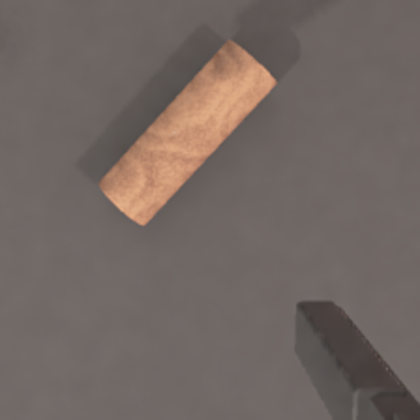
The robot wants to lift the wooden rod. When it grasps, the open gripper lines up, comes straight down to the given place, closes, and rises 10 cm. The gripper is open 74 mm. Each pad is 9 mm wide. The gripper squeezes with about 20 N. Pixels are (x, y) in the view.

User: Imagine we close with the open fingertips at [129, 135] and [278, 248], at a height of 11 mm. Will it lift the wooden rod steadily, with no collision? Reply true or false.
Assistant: true
